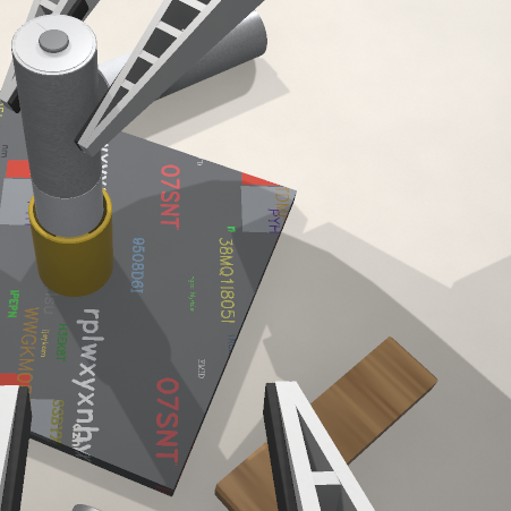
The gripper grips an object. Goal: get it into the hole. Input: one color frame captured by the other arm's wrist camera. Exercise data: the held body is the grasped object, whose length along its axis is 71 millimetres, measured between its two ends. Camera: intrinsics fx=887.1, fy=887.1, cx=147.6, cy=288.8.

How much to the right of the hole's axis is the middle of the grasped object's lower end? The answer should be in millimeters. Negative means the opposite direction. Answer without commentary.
-0.1
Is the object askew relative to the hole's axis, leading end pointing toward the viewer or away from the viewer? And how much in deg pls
0°
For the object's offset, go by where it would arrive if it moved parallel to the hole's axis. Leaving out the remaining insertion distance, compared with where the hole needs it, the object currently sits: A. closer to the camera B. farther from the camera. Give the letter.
A
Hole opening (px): (70, 208)
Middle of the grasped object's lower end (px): (69, 210)
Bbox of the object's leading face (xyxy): [36, 183, 103, 238]
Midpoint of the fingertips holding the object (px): (45, 127)
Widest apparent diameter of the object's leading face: 67 px
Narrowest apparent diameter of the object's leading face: 54 px
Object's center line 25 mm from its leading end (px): (65, 159)
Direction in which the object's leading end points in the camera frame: [-0.02, 0.51, 0.86]
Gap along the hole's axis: 0.2 mm
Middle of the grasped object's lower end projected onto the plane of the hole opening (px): (69, 210)
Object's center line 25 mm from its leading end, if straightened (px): (65, 159)
